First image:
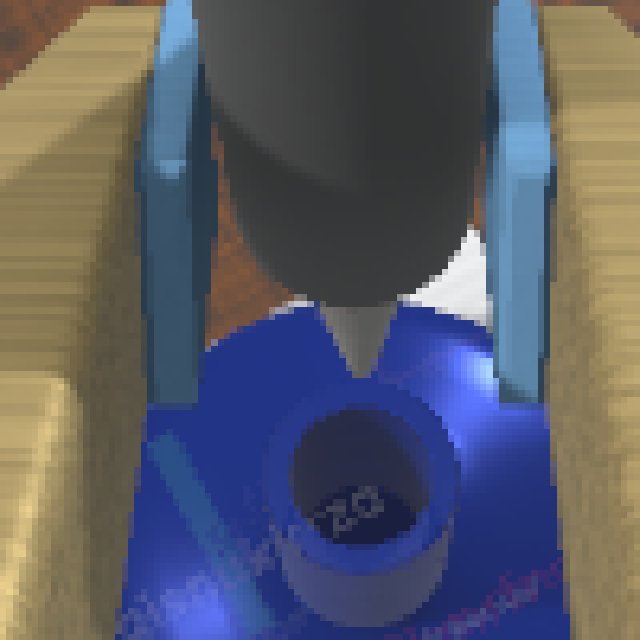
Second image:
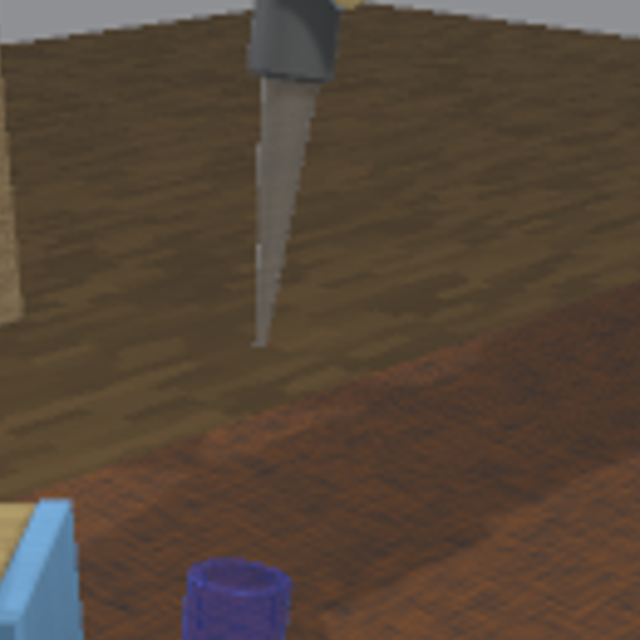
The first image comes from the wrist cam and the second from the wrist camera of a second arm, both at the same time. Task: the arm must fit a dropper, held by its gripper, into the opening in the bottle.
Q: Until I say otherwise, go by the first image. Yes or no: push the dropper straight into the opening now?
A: Yes. It's lined up and straight, so guide it straight in.
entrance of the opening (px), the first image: x=361, y=476
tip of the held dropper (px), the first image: x=361, y=366
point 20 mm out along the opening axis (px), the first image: x=359, y=436
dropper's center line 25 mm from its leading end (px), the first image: x=357, y=283
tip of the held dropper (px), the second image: x=260, y=345
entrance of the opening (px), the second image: x=240, y=575
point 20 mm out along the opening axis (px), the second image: x=253, y=469
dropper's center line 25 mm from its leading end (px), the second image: x=276, y=201
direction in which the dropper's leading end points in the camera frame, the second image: [-0.13, 0.95, 0.28]
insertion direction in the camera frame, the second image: [-0.14, 0.95, 0.27]
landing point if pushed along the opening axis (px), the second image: x=232, y=574
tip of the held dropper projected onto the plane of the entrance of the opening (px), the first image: x=363, y=461

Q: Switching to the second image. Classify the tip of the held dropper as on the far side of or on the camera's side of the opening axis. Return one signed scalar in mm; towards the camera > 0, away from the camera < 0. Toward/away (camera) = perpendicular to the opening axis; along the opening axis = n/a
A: 0.0
